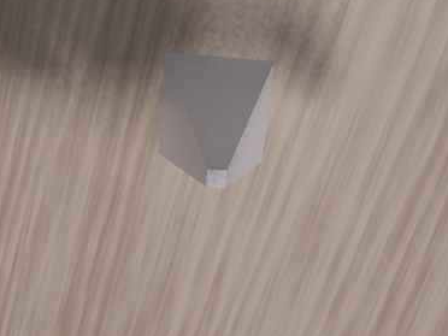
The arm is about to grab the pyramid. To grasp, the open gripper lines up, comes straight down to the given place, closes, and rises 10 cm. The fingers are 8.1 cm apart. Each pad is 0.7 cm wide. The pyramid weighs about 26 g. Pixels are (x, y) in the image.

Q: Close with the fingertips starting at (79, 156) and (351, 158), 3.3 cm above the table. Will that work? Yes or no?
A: Yes
